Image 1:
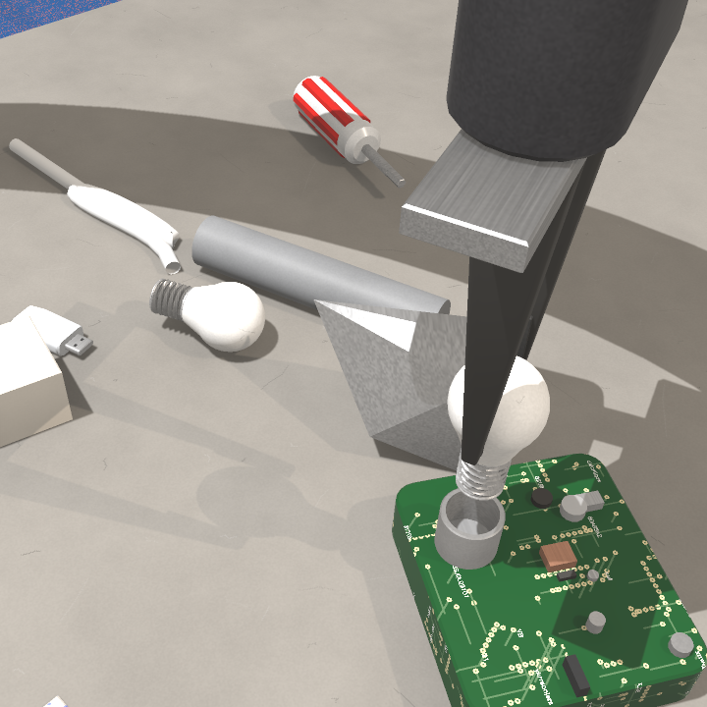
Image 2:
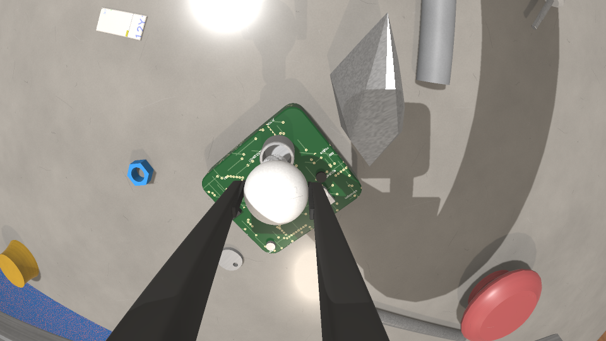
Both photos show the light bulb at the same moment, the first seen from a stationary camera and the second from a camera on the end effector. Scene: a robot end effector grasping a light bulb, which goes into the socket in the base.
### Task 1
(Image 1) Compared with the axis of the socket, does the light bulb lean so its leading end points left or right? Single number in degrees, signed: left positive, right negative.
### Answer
1
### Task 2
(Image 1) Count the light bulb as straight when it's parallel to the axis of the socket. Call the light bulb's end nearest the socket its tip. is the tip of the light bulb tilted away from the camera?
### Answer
no
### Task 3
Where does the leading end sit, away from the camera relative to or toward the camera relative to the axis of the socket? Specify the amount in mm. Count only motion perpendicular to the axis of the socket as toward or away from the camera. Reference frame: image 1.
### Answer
away, 0.2 mm
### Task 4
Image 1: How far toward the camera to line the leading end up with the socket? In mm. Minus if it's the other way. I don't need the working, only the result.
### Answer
0.2
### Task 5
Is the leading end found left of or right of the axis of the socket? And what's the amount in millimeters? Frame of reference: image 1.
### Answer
0.0 mm
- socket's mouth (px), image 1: (472, 511)
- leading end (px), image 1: (479, 482)
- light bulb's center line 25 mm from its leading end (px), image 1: (494, 417)
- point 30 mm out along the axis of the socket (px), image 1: (488, 443)
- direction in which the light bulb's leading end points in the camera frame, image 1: [-0.08, 0.76, 0.64]
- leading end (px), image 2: (275, 167)
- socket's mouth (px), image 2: (276, 158)
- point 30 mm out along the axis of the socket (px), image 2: (272, 180)
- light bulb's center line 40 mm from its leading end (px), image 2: (276, 203)
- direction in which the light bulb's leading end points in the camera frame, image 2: [-0.10, -0.35, 0.93]
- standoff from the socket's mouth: 13.2 mm
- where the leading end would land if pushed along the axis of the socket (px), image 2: (277, 158)
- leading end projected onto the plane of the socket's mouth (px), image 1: (472, 511)
